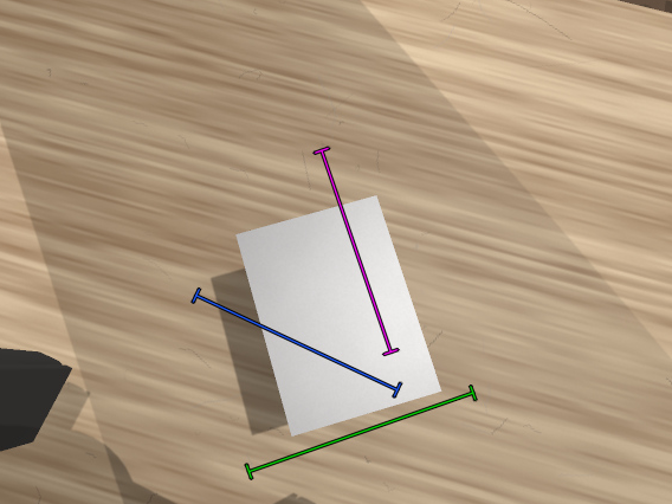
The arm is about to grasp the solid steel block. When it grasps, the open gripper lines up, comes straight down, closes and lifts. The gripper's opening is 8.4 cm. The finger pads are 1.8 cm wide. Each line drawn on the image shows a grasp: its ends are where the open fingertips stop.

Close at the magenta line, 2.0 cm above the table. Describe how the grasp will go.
A finger hits the solid steel block on the way in.
